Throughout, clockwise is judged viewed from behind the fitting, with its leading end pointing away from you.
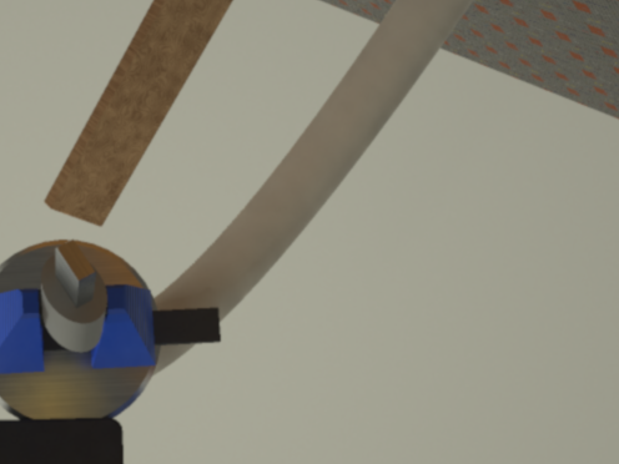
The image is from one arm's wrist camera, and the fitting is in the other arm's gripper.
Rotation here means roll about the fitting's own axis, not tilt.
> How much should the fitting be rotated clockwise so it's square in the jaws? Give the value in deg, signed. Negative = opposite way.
-28

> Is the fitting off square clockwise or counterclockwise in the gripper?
clockwise
